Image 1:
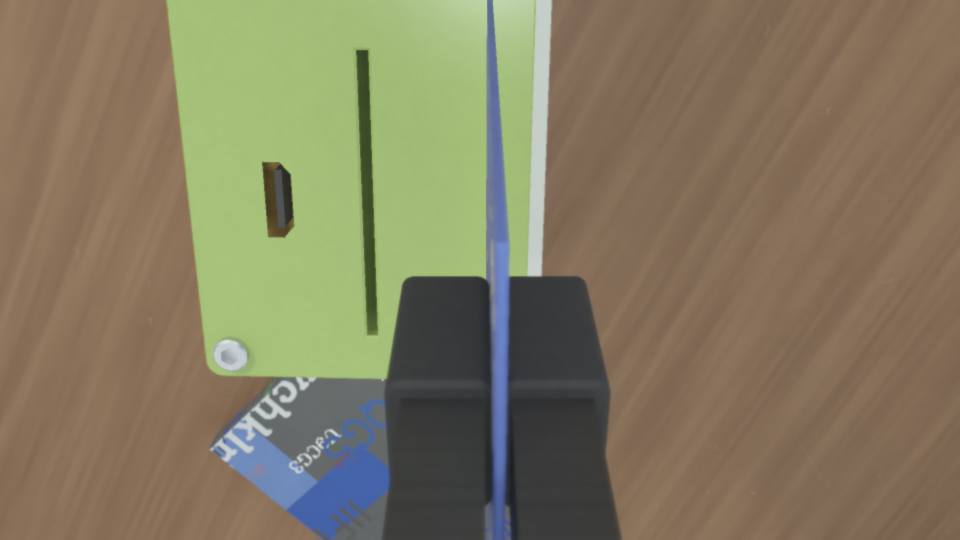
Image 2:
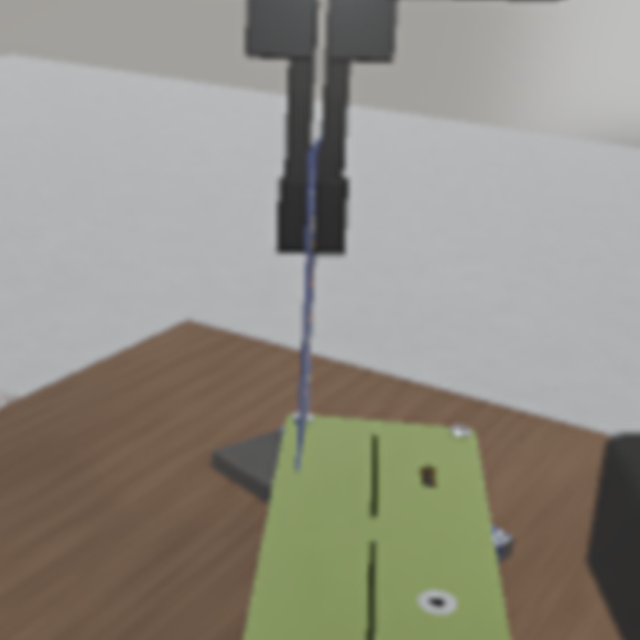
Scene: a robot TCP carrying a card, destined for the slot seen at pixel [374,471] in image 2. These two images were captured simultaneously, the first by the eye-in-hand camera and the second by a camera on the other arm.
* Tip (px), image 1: (488, 165)
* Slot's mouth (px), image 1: (367, 201)
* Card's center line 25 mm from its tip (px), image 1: (490, 228)
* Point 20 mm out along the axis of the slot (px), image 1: (350, 236)
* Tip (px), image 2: (302, 439)
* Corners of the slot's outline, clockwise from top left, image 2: (372, 432), (378, 433), (377, 516), (370, 515)
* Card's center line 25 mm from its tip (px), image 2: (306, 358)
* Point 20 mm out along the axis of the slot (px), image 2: (380, 413)
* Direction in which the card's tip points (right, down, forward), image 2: [-0.03, 0.94, 0.33]
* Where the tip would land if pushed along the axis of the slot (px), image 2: (299, 481)
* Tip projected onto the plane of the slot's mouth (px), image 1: (490, 146)

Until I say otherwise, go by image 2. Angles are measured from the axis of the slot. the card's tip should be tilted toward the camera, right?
no

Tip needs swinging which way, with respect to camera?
Away from the camera.

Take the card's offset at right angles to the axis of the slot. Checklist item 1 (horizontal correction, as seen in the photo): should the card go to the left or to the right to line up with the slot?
Right

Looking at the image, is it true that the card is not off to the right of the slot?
Yes

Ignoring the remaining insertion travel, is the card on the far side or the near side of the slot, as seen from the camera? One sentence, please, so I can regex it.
It is on the near side.

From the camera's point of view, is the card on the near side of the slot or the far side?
The near side.

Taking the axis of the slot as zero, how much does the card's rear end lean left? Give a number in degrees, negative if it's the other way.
+1

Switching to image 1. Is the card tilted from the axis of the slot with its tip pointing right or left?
Left
